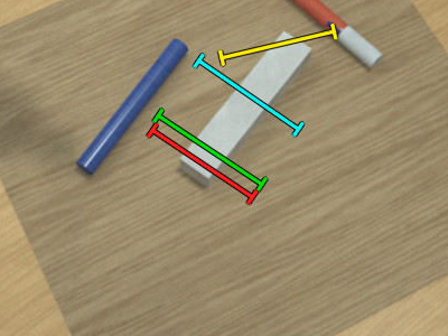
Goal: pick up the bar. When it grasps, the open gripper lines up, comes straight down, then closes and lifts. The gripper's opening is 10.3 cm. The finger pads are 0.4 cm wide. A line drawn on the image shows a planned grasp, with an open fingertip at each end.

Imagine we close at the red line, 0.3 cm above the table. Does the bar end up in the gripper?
Yes.
